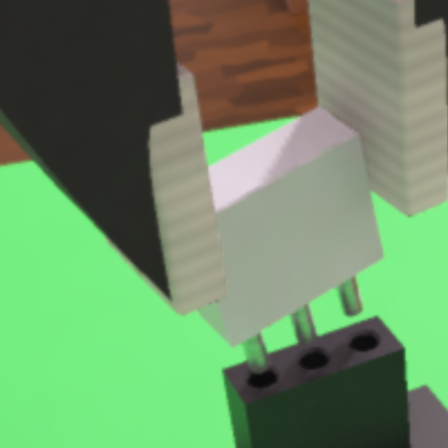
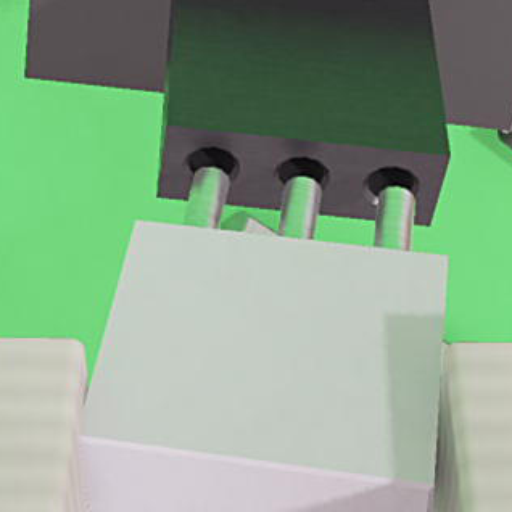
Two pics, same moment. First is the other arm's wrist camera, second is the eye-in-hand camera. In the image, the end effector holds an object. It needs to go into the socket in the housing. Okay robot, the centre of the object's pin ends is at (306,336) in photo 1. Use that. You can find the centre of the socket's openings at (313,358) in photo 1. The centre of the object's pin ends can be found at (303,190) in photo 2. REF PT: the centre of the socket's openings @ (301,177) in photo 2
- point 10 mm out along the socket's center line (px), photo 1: (307,302)
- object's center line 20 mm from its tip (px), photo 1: (275,227)
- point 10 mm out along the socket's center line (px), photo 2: (303,263)
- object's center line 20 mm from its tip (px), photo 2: (271,380)
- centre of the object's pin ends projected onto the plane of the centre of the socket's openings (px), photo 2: (302,165)
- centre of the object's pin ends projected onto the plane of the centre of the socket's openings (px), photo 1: (308,353)
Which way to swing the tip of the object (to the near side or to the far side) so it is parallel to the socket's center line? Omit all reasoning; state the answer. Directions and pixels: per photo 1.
near side
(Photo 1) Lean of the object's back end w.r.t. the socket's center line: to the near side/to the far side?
near side
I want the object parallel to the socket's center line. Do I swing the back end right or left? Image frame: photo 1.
right
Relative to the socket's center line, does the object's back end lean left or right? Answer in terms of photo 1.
left
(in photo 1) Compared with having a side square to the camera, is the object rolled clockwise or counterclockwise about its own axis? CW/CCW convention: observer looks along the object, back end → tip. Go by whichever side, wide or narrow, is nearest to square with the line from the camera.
counterclockwise
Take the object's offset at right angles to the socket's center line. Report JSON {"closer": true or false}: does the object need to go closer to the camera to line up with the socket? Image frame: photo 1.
{"closer": true}
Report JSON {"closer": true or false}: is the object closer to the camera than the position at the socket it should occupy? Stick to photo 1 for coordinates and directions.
{"closer": false}
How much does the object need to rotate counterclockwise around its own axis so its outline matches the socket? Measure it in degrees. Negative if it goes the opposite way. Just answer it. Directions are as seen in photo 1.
-8
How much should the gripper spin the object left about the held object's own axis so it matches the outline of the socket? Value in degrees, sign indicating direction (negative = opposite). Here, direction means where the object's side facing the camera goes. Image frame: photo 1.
8
